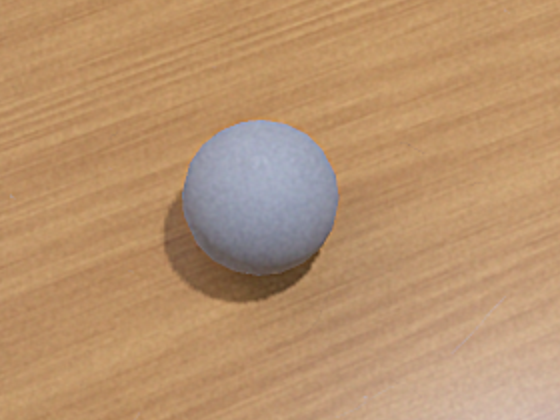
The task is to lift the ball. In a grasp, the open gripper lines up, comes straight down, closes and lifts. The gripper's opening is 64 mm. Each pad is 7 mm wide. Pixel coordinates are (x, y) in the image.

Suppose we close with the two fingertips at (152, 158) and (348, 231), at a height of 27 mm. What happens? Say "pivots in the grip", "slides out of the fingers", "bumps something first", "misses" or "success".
success
